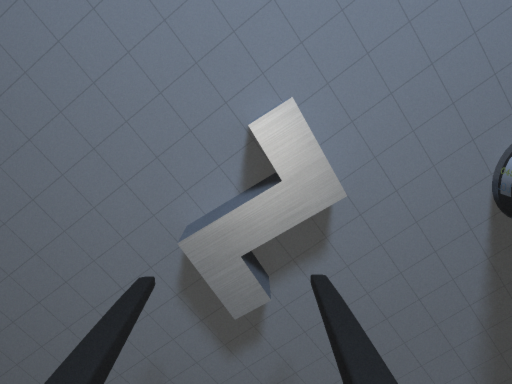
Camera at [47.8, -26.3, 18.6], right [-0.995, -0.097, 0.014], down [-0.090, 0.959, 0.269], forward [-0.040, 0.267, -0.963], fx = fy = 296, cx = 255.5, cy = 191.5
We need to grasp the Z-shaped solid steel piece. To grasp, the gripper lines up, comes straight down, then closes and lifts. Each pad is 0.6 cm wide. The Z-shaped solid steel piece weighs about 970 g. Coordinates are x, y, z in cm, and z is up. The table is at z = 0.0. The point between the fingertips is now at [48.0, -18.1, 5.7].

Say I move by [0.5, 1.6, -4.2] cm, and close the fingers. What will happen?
It swings in the fingers, since they grip too far from its center of mass.

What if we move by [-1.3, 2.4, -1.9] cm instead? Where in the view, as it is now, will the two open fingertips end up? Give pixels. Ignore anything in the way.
[188, 301] and [320, 299]

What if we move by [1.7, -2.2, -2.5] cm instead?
[138, 218] and [277, 216]
